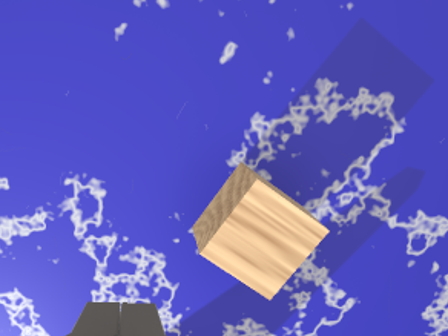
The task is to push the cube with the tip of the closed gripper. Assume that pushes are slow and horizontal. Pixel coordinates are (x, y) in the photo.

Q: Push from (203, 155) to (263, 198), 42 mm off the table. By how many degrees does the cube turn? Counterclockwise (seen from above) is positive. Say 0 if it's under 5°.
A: -29
